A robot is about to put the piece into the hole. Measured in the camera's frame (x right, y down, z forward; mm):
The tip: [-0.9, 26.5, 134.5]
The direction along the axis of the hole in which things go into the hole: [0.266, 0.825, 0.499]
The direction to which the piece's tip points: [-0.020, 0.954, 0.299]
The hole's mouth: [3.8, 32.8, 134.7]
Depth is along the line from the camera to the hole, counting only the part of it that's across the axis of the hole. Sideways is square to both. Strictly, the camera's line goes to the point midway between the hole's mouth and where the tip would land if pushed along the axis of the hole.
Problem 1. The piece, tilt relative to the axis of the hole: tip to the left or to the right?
left

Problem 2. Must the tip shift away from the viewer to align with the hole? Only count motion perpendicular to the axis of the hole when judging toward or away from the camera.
no

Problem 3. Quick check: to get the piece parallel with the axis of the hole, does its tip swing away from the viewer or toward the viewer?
away

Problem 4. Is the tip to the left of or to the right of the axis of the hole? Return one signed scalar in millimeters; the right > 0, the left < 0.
-2
